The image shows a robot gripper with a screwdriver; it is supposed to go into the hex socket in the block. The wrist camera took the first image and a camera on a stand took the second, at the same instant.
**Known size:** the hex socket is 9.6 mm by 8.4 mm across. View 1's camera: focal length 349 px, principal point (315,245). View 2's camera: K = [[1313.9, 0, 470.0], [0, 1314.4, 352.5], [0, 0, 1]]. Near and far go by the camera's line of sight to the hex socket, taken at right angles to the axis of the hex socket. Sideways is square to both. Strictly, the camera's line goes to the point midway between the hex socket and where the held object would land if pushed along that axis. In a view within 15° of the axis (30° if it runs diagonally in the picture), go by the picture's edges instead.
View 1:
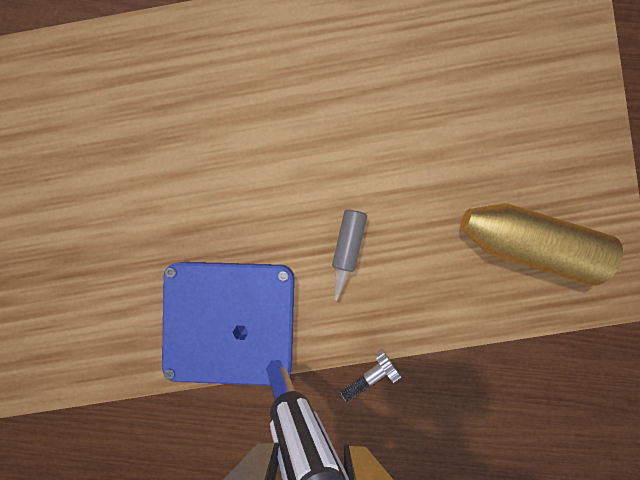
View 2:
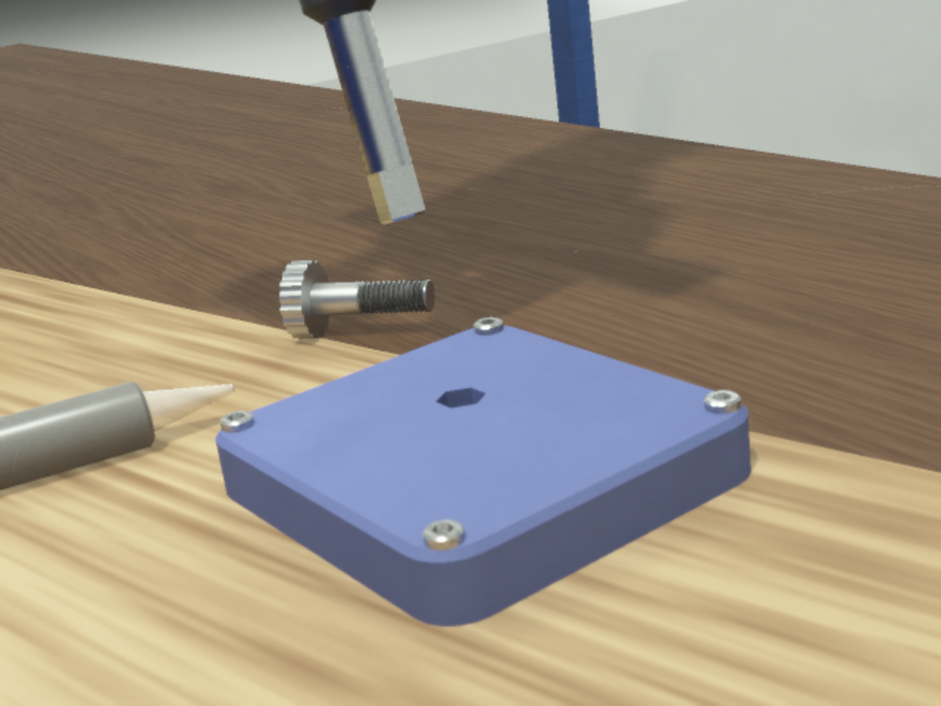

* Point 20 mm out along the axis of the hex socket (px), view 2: (447,296)
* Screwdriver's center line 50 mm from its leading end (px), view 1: (293,420)
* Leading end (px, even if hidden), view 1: (275,367)
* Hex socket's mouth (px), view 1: (240,332)
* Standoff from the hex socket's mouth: 28.8 mm
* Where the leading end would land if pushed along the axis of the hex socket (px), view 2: (423,354)
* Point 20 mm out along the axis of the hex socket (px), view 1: (231,343)
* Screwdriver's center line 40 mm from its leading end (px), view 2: (346,18)
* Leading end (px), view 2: (403,218)
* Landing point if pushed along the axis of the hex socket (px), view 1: (282,349)
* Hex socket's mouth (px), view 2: (461,397)
